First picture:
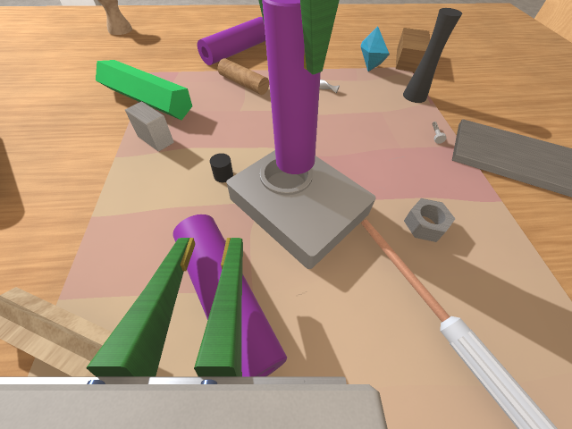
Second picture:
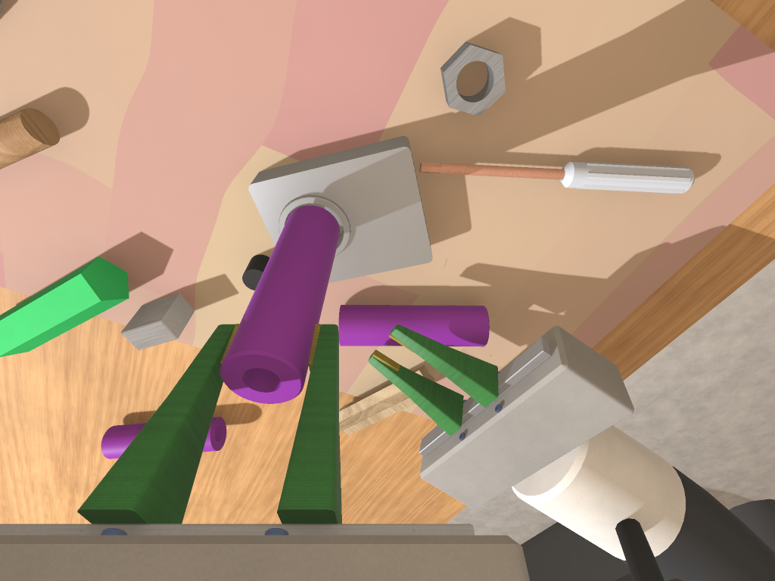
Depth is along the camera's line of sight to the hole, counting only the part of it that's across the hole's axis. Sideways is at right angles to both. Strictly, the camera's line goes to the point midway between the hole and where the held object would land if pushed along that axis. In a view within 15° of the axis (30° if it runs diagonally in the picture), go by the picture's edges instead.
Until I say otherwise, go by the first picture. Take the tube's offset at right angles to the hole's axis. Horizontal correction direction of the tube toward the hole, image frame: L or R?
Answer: L
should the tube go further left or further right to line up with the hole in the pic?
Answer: further left
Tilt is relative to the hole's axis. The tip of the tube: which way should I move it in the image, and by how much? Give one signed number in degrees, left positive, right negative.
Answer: 3.4°
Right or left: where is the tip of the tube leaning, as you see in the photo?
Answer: right
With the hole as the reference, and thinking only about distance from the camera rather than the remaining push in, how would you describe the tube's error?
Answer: Further from the camera than the target
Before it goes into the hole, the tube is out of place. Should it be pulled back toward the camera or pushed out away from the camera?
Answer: Pulled back
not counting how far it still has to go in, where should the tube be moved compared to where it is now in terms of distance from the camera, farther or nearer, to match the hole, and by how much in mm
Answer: nearer, 2 mm
